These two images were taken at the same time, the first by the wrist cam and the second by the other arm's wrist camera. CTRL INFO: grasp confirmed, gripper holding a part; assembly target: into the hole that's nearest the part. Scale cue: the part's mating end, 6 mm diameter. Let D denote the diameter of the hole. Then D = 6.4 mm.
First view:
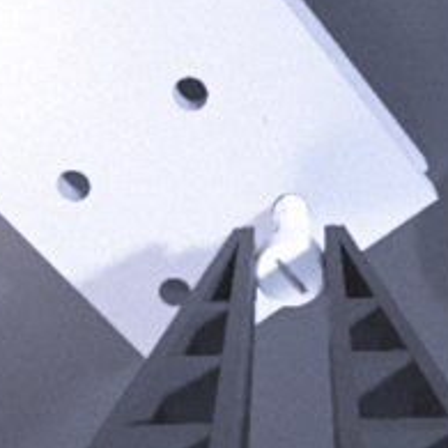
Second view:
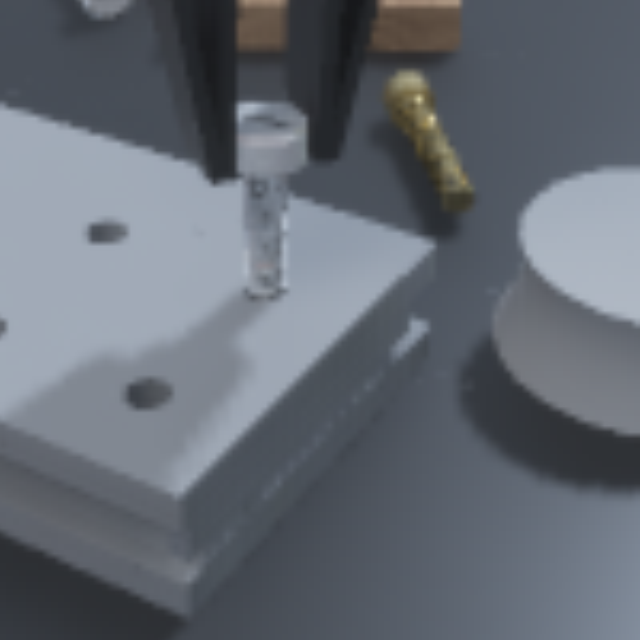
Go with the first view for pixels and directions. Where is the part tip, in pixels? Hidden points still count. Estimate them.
(290, 210)

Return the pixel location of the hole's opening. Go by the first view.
(289, 209)

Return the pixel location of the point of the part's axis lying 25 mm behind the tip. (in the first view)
(290, 272)

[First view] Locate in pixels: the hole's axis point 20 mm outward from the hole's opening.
(289, 258)

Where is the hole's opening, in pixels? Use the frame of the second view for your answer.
(264, 287)

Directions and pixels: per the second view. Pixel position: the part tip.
(266, 286)

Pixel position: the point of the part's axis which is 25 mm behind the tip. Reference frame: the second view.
(264, 130)

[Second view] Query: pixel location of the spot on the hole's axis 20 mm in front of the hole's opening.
(263, 164)

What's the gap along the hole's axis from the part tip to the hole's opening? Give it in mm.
0 mm

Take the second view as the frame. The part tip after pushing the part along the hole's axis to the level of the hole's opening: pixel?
(266, 287)

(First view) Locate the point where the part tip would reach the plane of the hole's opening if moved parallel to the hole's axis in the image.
(290, 209)
